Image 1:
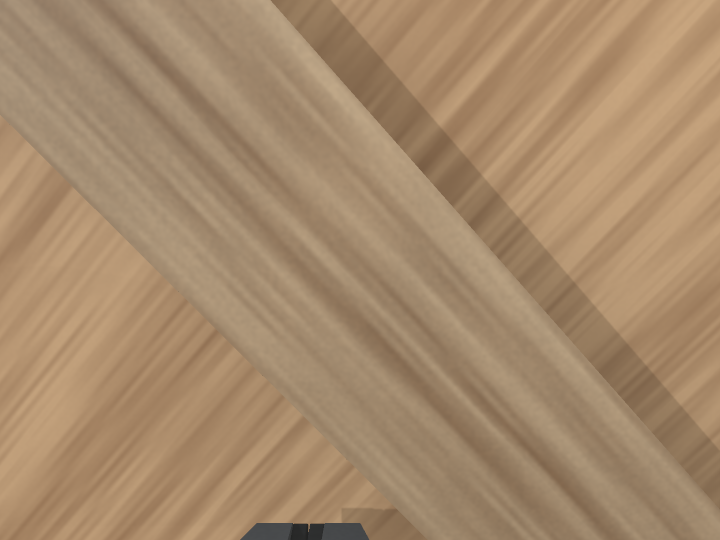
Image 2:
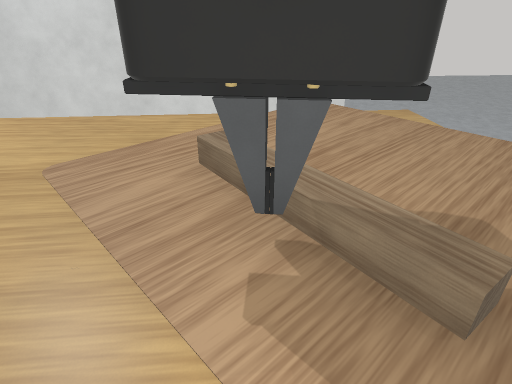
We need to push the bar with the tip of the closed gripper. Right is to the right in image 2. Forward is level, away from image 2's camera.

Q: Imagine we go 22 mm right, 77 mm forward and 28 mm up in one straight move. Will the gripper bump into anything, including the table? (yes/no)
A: yes
